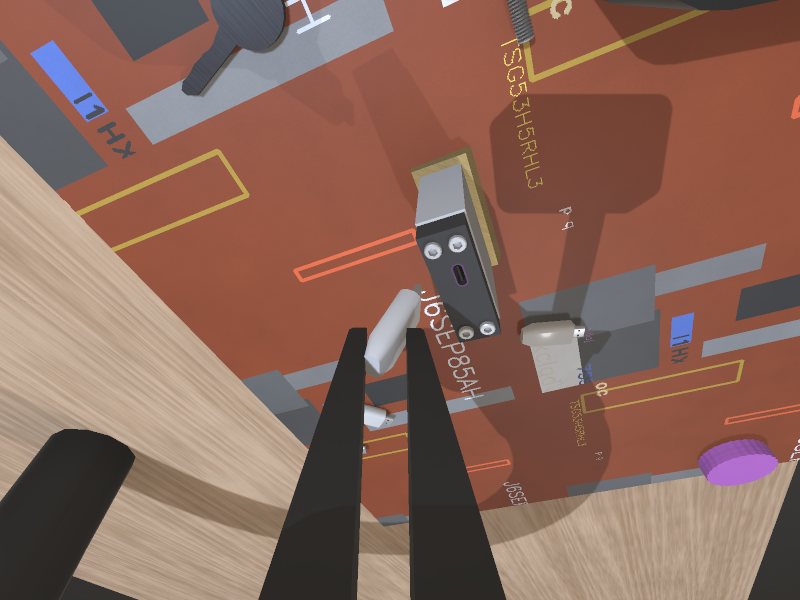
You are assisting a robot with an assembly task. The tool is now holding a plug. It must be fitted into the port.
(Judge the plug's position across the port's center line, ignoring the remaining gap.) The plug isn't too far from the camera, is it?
Yes, it is.
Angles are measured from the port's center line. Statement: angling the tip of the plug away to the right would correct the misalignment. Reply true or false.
false
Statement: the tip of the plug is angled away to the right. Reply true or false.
true
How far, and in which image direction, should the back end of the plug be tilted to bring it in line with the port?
20° to the right
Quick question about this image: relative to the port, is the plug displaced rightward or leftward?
It's displaced leftward.
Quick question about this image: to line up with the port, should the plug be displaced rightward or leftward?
It should be displaced rightward.
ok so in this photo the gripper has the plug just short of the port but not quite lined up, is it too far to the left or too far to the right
too far to the left
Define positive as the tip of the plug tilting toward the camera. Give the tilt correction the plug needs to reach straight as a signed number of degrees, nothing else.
-2
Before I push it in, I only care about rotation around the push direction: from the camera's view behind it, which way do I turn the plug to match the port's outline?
Counterclockwise
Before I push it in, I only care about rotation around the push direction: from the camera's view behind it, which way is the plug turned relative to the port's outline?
Clockwise
